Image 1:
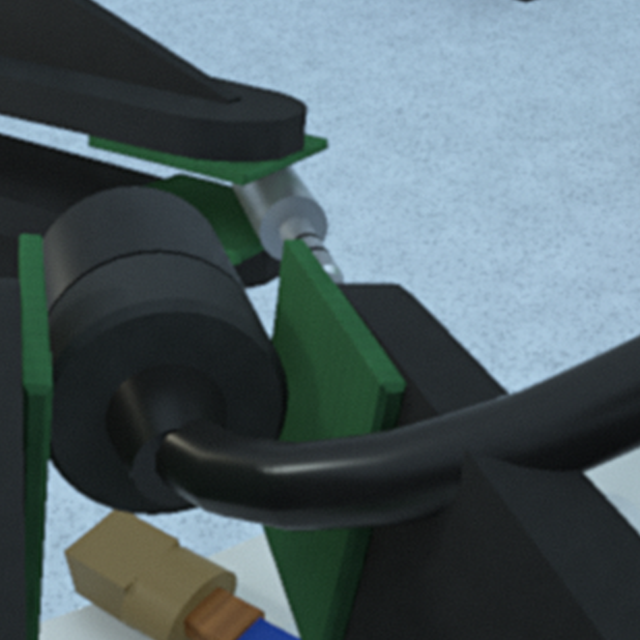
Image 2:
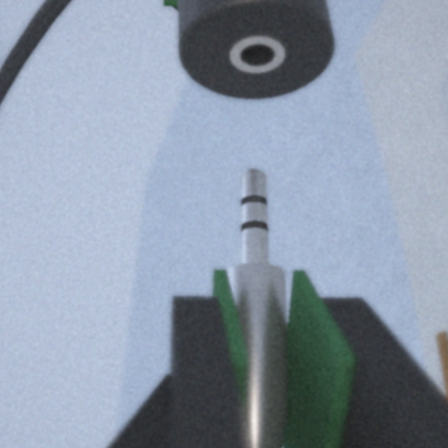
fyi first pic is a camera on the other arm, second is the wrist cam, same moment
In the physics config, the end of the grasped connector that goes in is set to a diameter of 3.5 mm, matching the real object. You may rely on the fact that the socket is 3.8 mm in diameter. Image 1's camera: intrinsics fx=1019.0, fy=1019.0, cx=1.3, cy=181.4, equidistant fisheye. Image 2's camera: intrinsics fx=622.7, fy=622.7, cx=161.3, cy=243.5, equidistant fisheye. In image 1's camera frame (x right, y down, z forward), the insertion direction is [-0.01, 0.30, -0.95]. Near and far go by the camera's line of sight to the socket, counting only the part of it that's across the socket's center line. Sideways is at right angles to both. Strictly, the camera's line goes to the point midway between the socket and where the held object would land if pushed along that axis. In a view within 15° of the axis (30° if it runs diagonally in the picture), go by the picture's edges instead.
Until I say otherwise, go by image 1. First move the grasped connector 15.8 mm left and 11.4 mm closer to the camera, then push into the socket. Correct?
Yes. It's already straight, so go ahead.
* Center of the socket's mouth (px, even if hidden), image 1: (129, 277)
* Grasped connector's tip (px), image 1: (327, 284)
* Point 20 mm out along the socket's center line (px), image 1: (109, 203)
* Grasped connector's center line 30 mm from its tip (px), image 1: (263, 180)
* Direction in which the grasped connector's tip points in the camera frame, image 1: [-0.03, 0.33, -0.94]
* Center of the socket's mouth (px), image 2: (257, 55)
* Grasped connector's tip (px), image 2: (253, 172)
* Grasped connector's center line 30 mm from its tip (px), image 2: (255, 405)
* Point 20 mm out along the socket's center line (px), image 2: (271, 223)
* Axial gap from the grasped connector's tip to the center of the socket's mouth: 3.2 mm
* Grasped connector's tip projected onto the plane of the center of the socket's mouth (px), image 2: (251, 151)
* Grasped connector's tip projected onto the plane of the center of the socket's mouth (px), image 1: (337, 298)
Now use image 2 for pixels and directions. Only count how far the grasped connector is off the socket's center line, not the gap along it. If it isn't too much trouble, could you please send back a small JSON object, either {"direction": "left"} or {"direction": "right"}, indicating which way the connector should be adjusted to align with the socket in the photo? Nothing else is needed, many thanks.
{"direction": "right"}
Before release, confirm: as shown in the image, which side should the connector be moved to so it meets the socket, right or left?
Right
